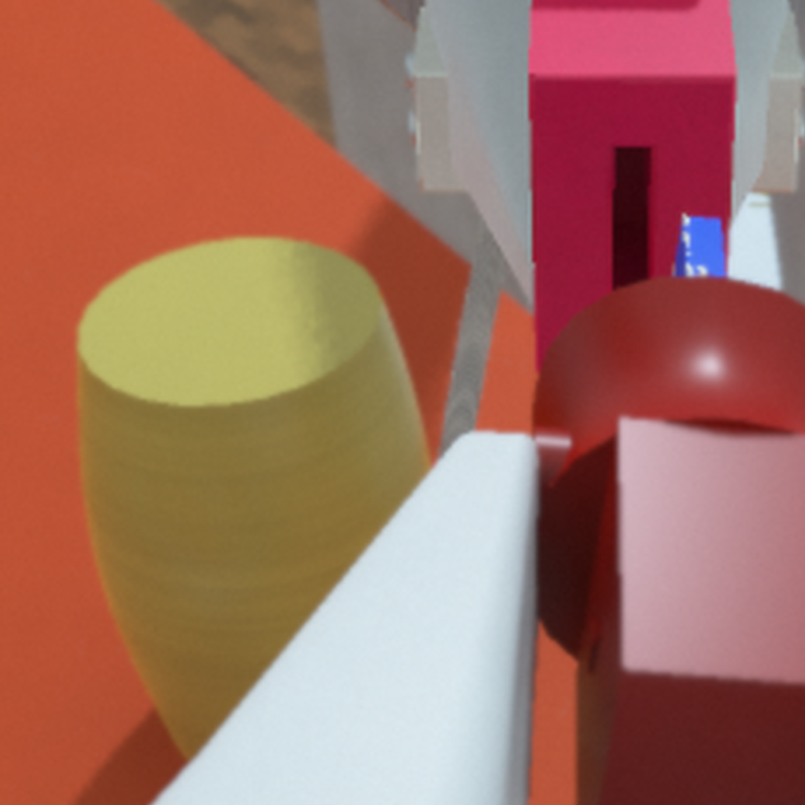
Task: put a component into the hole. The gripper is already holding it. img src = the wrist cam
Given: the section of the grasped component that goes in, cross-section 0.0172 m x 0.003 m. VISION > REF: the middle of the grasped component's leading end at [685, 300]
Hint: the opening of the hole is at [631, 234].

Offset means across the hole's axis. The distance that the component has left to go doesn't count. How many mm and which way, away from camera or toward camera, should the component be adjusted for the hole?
4.0 mm away from the camera.
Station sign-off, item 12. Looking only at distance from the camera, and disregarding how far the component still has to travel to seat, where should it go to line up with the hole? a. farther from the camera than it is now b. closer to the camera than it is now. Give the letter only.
a
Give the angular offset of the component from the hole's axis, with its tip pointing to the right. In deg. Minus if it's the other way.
0
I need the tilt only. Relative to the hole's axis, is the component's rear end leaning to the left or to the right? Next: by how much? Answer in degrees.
0°
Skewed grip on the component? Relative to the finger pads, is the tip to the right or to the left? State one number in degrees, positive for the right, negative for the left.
-2
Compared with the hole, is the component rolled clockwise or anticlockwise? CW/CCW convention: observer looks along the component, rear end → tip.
Clockwise
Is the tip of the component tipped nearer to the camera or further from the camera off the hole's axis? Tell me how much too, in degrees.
0°
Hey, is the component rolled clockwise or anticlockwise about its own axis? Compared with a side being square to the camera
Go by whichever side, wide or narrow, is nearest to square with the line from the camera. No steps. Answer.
Clockwise
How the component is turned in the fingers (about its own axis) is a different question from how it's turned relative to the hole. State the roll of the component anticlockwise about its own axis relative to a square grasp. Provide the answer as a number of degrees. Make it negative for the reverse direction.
-7
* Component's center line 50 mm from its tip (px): [714, 764]
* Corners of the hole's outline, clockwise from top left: [613, 150], [650, 150], [648, 313], [612, 313]
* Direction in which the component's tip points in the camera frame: [-0.04, -0.63, 0.78]
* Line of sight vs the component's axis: 36°
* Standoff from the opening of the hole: 15.8 mm
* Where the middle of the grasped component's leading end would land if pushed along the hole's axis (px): [678, 194]
